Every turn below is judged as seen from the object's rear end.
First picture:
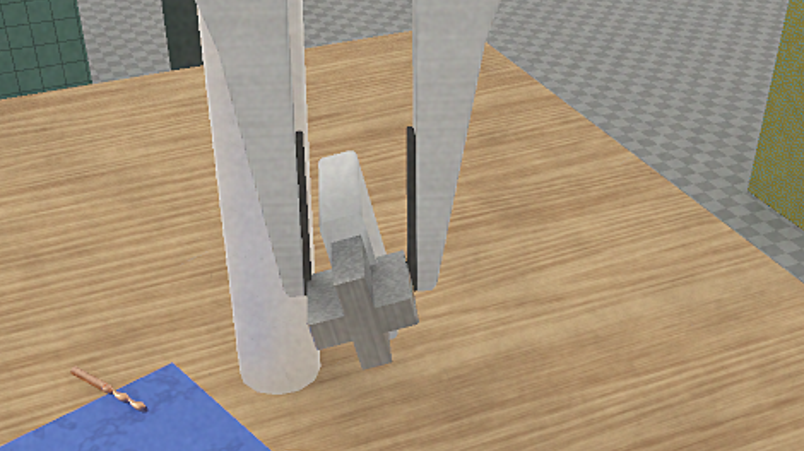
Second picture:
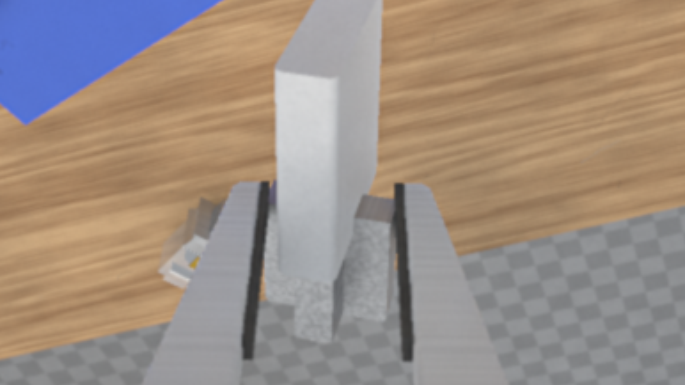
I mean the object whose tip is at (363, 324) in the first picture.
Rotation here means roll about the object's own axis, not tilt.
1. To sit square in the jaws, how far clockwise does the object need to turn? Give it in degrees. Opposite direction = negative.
-14
